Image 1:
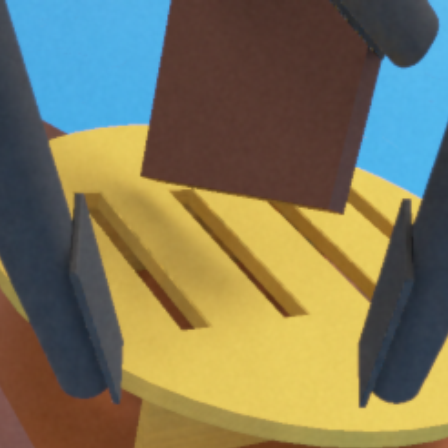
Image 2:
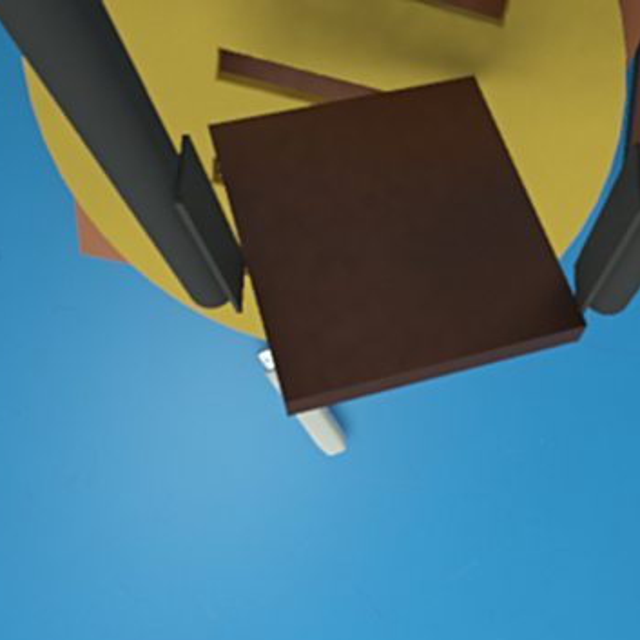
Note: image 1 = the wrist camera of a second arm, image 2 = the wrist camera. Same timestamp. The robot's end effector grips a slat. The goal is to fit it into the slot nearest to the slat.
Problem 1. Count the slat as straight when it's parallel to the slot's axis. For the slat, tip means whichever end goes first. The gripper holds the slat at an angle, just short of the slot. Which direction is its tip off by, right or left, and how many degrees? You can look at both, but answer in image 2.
Left, 22 degrees
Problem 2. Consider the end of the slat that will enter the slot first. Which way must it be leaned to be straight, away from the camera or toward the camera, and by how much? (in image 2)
Away from the camera, 17°
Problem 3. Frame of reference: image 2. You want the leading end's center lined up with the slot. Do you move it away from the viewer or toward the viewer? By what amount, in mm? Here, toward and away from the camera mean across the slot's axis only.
Away, 3.3 mm
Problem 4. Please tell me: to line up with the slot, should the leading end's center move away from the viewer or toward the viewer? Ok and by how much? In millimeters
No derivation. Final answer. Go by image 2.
Away, 3.3 mm
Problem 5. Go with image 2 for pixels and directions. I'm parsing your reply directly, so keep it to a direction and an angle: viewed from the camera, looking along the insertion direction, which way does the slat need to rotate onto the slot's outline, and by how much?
clockwise 13°
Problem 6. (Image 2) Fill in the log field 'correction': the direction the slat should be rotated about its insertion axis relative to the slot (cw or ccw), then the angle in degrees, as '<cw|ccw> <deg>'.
cw 13
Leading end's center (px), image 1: [234, 194]
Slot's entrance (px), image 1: [234, 246]
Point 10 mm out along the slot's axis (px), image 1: [243, 206]
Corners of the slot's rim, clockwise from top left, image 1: [168, 188], [191, 187], [309, 313], [284, 316]
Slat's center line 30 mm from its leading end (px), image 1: [265, 46]
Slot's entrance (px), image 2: [347, 97]
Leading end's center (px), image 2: [345, 109]
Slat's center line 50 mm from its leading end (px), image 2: [418, 311]
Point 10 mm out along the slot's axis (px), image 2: [344, 117]
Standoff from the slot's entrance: 13.0 mm
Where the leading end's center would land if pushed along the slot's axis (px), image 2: [349, 82]
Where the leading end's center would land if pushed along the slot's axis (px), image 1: [222, 248]
